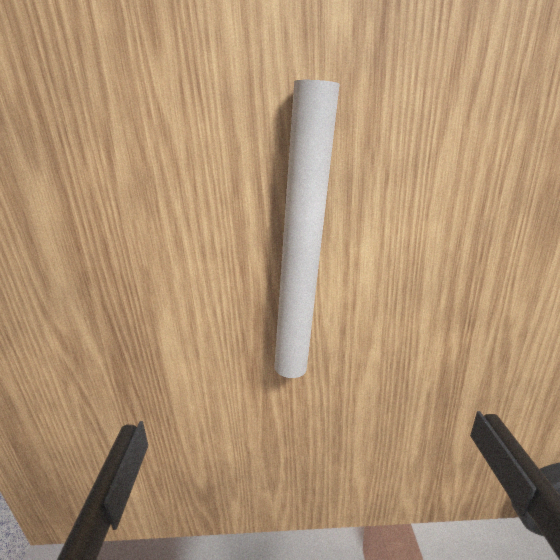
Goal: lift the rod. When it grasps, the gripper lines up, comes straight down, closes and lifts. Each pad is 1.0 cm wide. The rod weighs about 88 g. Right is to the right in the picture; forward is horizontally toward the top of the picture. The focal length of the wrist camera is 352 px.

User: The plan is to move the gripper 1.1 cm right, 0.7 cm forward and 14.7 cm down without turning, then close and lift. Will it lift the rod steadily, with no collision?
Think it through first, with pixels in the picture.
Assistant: Open fingertips: (231, 248) and (376, 245)
Their height above the table: 1.1 cm
Way in: clear.
The fingers overlap it by 1.4 cm from their tips.
Width at the pads: 2.5 cm
Once gripped, the pads press on it head-on.
Weight: about 88 g
Center of mass: (301, 248), 0.2 cm horizontally from the middle of where it's gripped
The pads can hold that.
Answer: Yes.

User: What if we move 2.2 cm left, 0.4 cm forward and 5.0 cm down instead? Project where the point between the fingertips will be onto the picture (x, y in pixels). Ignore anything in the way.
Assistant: (247, 329)

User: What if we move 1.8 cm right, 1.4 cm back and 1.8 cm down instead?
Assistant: (354, 414)
